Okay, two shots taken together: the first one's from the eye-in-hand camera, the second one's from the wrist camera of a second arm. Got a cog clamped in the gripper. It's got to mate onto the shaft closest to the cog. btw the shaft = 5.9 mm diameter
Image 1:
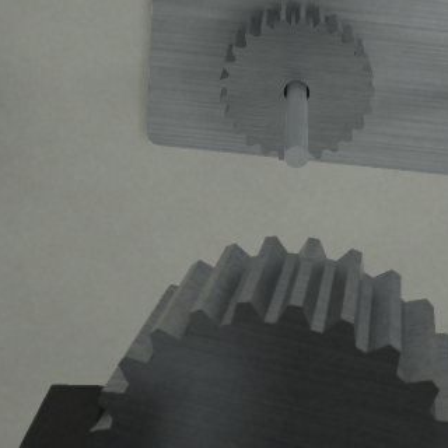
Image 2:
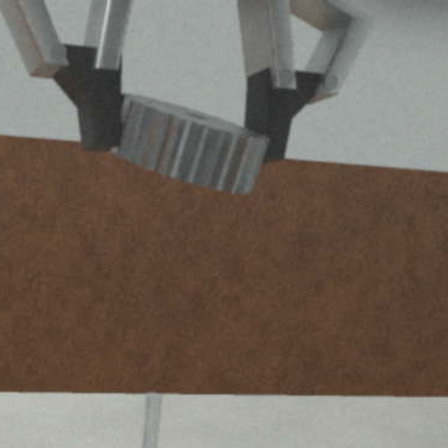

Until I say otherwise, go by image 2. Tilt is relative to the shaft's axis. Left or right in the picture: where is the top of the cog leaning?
Right
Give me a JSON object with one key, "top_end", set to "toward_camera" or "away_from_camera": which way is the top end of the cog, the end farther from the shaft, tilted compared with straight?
{"top_end": "toward_camera"}
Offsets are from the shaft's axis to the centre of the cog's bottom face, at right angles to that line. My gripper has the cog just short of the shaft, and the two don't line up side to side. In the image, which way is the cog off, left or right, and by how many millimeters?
Right, 1.1 mm
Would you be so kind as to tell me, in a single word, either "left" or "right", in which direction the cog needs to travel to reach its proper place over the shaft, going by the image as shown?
left
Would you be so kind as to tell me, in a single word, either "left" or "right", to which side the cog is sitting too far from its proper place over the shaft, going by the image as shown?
right
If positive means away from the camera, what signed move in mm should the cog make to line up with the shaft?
+4.1 mm
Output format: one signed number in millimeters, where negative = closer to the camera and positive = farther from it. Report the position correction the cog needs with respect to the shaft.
4.1
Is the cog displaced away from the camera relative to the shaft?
No
